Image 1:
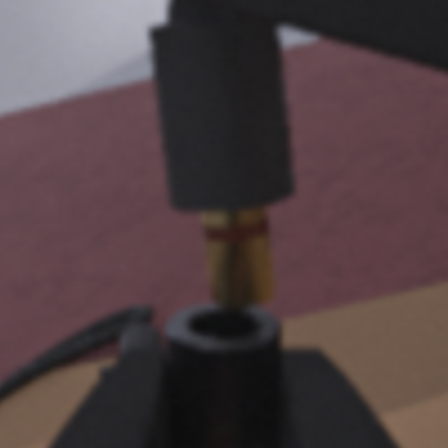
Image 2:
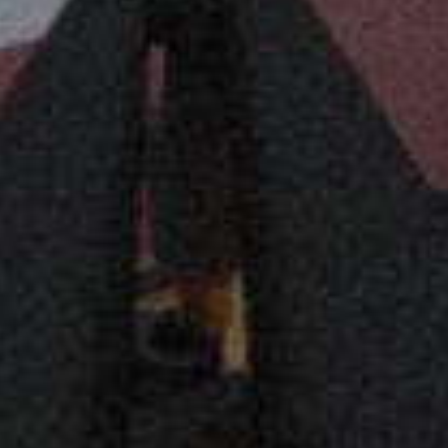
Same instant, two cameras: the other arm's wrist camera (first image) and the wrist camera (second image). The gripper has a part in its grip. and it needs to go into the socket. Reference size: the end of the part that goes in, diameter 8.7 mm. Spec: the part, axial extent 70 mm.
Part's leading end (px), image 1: (243, 298)
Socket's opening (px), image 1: (224, 323)
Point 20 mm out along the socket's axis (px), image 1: (224, 175)
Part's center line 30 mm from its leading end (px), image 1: (218, 73)
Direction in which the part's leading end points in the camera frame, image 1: [0.11, 0.96, 0.25]
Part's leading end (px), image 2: (206, 321)
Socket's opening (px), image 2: (178, 333)
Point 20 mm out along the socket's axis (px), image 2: (177, 237)
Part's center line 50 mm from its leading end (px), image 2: (195, 30)
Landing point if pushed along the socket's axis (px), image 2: (206, 331)
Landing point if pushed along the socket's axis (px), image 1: (243, 312)

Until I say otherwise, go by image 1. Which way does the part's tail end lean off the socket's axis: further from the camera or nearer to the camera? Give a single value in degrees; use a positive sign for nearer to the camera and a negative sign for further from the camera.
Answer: -4

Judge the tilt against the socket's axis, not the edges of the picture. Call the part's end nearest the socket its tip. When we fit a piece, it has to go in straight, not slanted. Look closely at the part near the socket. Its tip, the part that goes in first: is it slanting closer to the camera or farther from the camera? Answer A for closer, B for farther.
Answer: A

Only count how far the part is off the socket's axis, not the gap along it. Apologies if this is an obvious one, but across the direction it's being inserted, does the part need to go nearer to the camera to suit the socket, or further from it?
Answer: nearer

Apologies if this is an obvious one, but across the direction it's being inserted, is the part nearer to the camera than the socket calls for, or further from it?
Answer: further
